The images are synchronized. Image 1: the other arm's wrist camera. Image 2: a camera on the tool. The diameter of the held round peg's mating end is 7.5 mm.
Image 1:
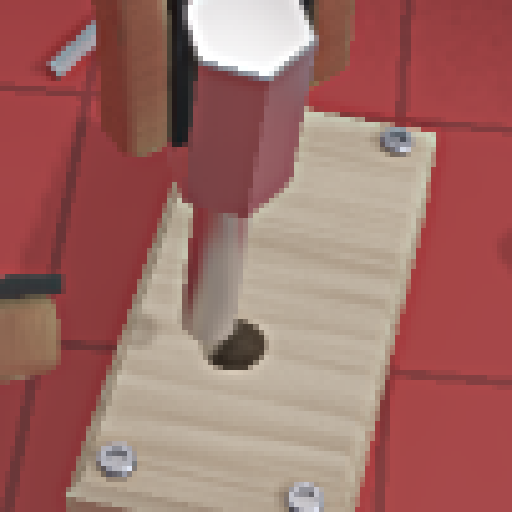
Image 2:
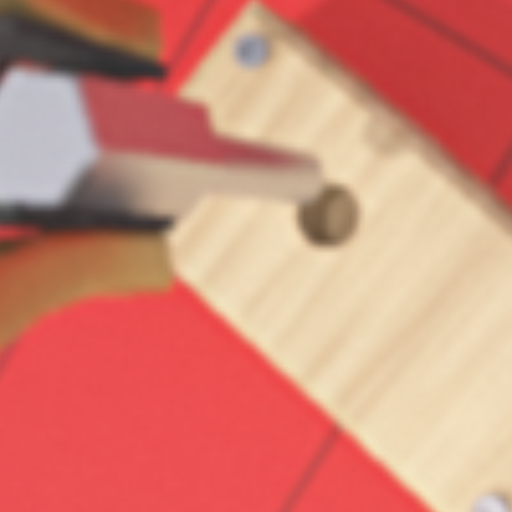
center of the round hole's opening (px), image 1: [232, 344]
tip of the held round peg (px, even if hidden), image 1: [207, 322]
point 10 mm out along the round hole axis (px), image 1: [234, 299]
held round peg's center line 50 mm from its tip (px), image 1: [239, 89]
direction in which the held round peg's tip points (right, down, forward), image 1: [-0.08, 0.50, 0.86]
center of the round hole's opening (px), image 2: [327, 215]
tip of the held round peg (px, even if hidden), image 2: [300, 176]
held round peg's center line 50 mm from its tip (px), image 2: [94, 147]
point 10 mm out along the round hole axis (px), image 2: [306, 212]
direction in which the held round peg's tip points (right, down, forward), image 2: [0.41, -0.08, 0.91]
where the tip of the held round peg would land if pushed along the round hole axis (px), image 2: [320, 181]
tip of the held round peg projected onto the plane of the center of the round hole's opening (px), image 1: [206, 362]
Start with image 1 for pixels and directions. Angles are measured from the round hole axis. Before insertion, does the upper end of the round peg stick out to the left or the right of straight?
right
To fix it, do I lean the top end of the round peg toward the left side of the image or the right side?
Left side
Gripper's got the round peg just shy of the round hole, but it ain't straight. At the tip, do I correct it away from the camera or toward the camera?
Toward
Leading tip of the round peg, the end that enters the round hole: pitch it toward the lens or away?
Toward the lens
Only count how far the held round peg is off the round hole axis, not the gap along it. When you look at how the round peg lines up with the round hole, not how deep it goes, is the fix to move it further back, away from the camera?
Yes
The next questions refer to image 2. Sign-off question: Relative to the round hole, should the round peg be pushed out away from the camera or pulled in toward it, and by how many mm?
In toward the camera, 2.0 mm
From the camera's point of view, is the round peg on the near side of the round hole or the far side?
The far side.
